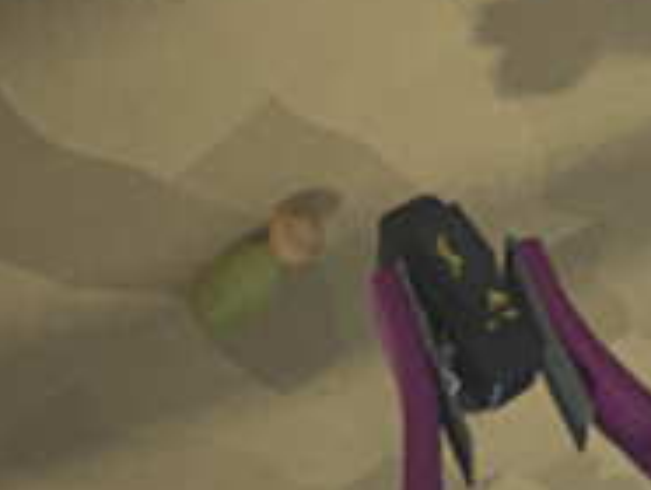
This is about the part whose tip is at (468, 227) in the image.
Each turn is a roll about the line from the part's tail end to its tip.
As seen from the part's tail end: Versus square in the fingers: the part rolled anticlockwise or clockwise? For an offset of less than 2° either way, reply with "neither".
Clockwise
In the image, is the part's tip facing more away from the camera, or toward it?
Toward
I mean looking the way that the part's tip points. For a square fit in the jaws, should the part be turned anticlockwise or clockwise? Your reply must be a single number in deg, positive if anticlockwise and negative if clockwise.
17
